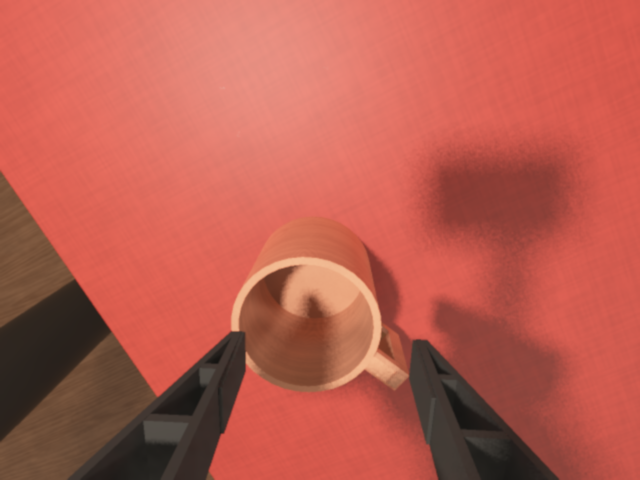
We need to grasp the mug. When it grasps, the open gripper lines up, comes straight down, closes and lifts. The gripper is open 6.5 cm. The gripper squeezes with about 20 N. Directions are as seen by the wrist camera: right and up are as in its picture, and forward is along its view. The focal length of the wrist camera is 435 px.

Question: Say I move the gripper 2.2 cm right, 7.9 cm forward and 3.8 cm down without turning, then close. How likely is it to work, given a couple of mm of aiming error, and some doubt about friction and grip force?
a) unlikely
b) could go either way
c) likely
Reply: a

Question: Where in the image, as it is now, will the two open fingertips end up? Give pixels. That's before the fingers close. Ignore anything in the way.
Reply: (307, 382) and (420, 387)

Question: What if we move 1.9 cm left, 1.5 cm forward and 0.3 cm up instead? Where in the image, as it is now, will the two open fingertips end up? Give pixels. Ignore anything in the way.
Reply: (206, 334) and (357, 341)

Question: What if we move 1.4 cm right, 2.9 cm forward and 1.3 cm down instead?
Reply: (286, 363) and (427, 369)

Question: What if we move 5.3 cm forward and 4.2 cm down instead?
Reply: (263, 405) and (388, 412)

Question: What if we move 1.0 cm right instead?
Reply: (270, 351) and (434, 358)
